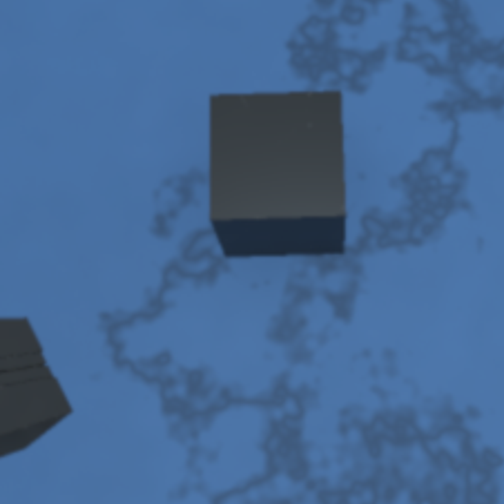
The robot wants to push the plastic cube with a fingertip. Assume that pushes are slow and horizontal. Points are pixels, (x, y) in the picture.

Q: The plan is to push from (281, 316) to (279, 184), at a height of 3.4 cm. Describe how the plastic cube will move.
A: It slides along with almost no turn.
